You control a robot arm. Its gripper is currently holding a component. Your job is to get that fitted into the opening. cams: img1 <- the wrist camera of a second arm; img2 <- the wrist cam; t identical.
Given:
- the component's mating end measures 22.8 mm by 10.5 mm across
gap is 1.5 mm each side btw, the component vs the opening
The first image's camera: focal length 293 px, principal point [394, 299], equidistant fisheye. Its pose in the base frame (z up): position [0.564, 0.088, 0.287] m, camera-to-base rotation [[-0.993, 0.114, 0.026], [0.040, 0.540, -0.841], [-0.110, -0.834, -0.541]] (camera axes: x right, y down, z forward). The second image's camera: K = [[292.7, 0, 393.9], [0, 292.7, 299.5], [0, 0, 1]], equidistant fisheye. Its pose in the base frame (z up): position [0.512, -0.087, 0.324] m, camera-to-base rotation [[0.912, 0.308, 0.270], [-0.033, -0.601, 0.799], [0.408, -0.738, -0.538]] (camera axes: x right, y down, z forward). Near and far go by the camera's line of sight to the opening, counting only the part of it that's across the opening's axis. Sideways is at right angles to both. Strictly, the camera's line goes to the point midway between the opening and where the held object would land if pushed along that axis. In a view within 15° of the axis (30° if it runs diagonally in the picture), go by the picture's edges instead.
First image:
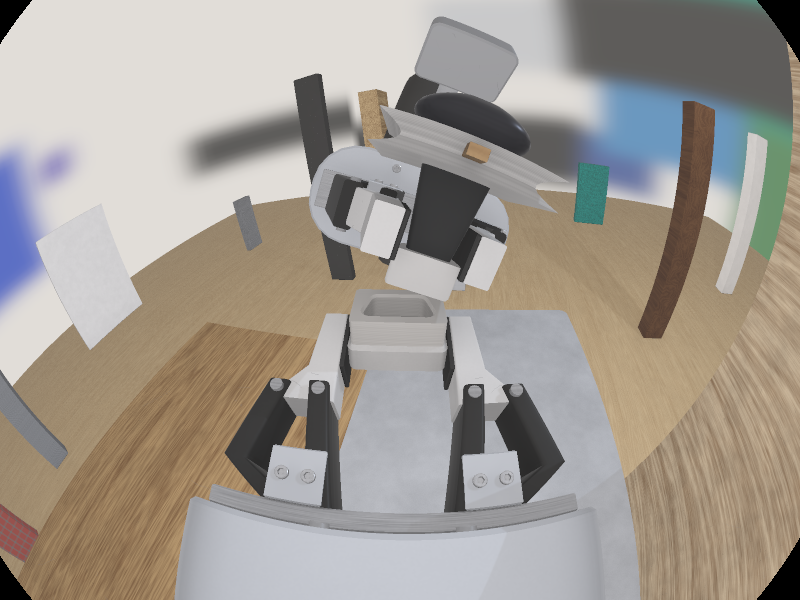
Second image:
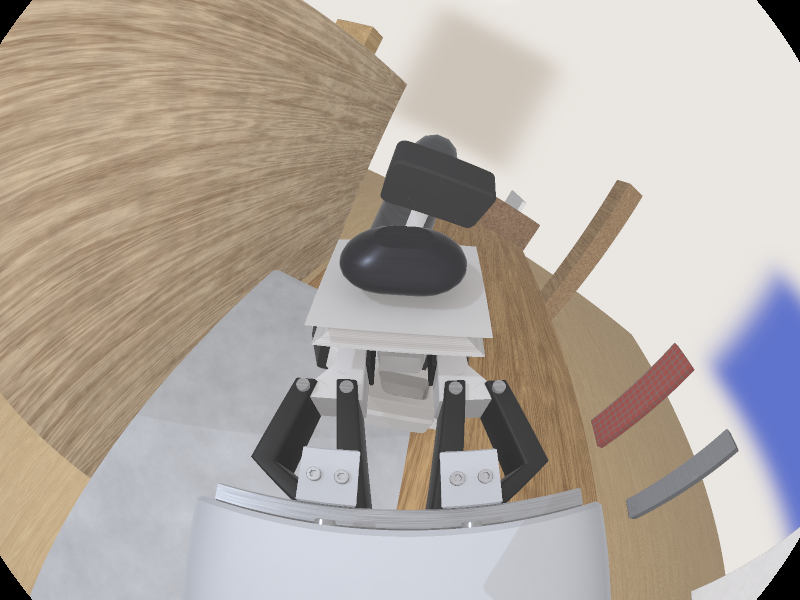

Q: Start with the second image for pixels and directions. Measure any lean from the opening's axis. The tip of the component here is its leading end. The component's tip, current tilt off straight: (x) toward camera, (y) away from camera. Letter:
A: y

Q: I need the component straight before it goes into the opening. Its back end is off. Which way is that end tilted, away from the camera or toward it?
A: Toward the camera.

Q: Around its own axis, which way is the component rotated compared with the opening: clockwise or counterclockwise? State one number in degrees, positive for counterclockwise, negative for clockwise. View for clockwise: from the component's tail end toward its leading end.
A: -2

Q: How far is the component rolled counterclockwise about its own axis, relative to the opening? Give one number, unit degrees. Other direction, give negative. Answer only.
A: -2

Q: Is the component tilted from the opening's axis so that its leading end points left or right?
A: Right

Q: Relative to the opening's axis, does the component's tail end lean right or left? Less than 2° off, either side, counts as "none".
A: Left
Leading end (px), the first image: [415, 287]
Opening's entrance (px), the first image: [398, 304]
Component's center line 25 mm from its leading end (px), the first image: [440, 219]
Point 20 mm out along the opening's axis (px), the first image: [399, 256]
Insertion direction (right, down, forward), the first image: [-0.01, 0.84, 0.53]
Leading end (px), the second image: [400, 362]
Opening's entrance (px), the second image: [406, 384]
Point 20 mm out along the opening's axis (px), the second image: [421, 357]
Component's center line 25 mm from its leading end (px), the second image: [401, 328]
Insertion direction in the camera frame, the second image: [-0.29, 0.77, 0.57]
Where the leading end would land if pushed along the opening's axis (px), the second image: [394, 375]
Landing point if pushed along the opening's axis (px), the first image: [414, 310]

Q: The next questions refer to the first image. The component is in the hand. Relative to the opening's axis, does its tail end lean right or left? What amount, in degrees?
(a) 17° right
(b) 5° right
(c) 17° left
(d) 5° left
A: a

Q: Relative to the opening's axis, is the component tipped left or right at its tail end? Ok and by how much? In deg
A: 17° right
